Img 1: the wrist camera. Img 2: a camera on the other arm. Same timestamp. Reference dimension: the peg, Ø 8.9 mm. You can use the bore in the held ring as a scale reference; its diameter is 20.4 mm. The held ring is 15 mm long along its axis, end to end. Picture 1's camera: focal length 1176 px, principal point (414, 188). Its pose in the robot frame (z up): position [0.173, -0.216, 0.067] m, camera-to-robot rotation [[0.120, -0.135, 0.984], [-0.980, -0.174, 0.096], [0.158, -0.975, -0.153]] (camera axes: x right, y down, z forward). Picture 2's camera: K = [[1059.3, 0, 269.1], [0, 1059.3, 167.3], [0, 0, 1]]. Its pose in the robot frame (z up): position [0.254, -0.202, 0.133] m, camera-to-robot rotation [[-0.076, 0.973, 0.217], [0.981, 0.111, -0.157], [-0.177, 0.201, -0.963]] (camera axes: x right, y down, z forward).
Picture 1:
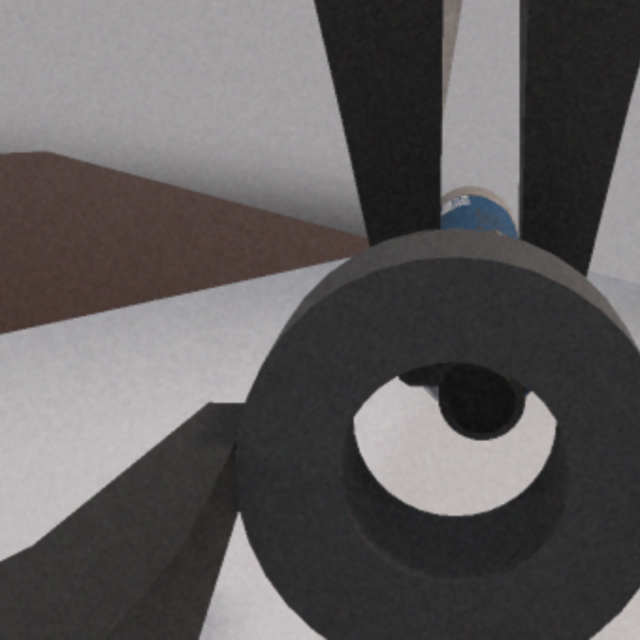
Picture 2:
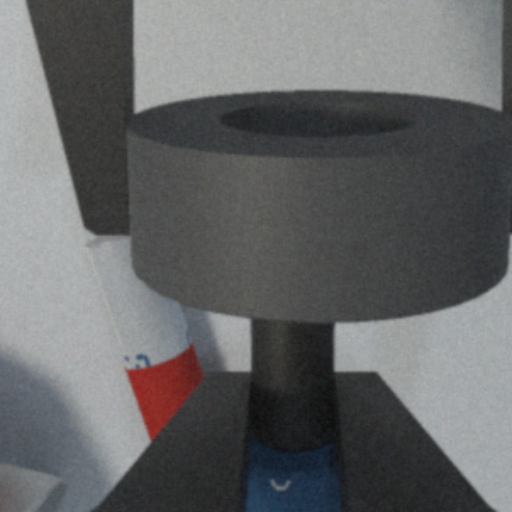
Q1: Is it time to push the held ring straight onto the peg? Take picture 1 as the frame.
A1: Yes. It's lined up and straight, so guide it straight on.

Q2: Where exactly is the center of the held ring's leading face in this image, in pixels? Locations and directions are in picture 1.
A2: (454, 419)

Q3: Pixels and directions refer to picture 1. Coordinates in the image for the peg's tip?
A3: (482, 401)

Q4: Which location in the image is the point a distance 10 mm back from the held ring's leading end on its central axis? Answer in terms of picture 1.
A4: (454, 454)

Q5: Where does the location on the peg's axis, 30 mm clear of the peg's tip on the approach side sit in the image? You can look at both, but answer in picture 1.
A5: (490, 526)

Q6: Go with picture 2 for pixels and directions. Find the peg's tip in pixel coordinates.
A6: (292, 265)

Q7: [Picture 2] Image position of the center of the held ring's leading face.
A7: (318, 257)

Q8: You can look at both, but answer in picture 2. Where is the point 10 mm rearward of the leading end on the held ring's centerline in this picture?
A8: (318, 164)

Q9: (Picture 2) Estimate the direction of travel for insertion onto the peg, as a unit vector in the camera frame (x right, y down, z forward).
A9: [0.01, 0.98, 0.22]

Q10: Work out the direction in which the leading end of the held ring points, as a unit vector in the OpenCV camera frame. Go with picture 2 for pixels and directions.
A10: [0.01, 0.98, 0.22]

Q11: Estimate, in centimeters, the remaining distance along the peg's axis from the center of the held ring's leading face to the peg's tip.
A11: 0.04 cm

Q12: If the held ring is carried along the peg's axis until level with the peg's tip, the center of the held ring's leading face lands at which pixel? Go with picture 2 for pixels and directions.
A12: (318, 260)

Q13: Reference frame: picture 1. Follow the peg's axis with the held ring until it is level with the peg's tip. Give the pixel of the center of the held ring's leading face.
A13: (454, 418)
